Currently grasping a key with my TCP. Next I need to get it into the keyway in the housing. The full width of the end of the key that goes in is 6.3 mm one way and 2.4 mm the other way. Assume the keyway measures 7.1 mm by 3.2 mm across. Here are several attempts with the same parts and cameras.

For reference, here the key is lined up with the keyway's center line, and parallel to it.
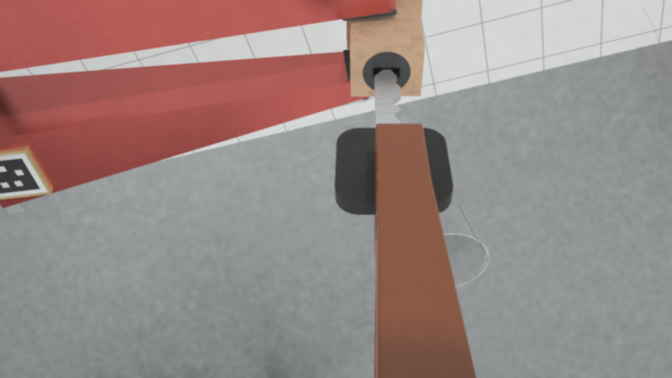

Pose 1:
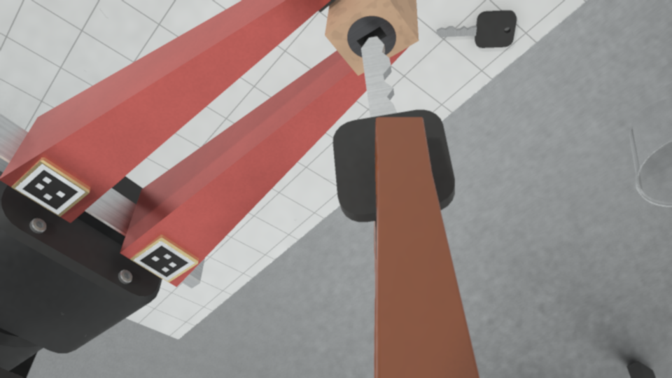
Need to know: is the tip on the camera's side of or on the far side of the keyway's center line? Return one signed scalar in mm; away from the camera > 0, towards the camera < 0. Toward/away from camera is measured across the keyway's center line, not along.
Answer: -2.0
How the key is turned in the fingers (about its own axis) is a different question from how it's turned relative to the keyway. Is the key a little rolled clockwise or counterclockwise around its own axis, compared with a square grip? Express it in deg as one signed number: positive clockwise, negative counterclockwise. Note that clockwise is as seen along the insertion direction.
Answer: -9.1

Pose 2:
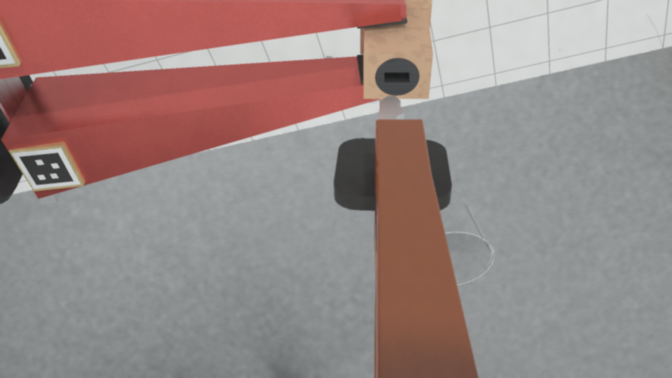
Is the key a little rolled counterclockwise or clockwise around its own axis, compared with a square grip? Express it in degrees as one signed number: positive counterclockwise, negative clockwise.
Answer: 0.1

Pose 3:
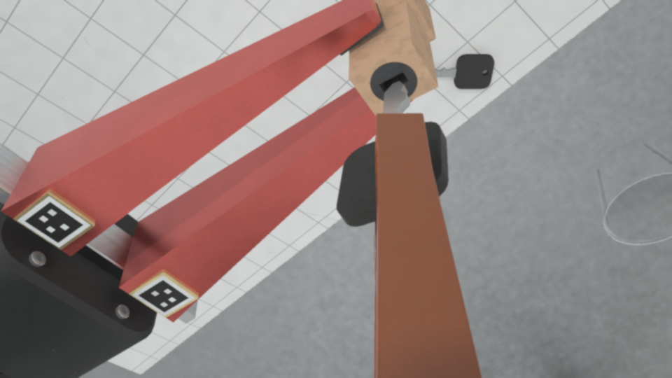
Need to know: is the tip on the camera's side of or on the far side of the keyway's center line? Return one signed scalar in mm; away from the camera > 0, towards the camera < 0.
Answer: 0.7
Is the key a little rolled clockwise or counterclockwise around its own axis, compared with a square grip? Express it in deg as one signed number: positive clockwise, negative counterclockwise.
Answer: -28.5

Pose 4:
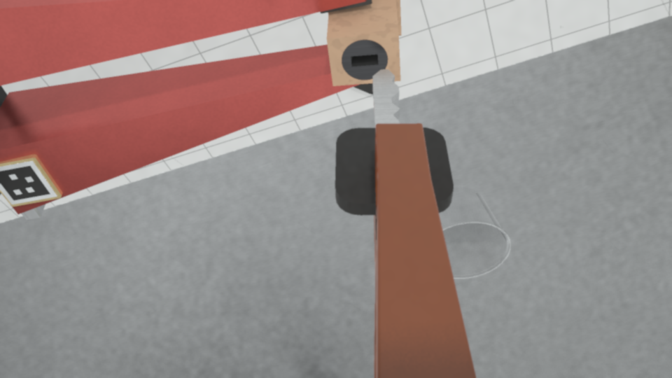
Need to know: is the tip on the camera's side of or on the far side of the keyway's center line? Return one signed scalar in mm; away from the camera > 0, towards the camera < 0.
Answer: 0.0
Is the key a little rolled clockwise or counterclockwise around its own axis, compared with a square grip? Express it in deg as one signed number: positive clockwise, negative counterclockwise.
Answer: 0.0

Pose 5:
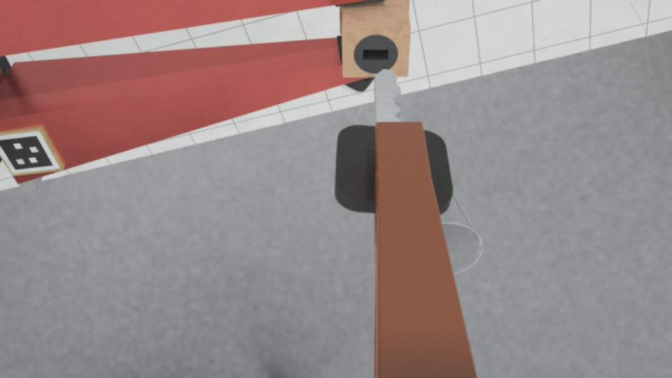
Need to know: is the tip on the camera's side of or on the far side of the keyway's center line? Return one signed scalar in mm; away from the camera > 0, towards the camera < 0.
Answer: -2.9
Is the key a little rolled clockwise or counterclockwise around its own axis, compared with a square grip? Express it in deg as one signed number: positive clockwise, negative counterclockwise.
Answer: 5.7

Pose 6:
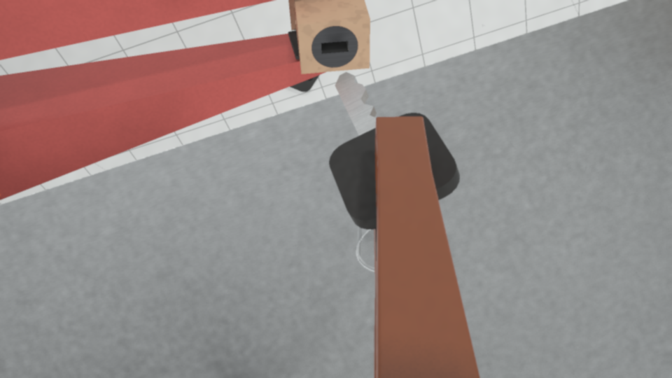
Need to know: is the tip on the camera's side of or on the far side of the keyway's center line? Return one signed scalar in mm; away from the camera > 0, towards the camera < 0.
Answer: 3.3
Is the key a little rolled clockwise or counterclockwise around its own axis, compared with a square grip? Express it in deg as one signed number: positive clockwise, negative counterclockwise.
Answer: -19.5

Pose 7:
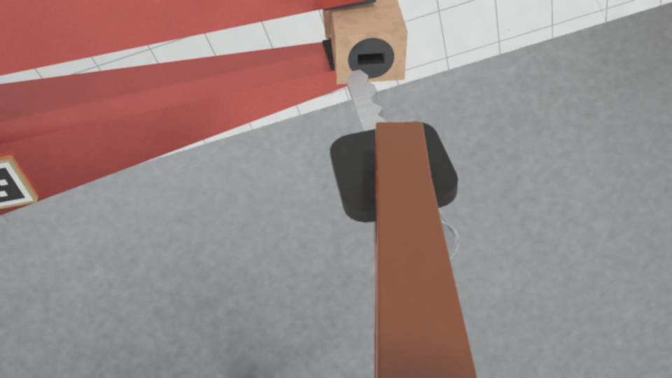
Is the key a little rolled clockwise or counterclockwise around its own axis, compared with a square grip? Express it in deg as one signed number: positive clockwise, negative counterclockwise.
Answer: -4.9
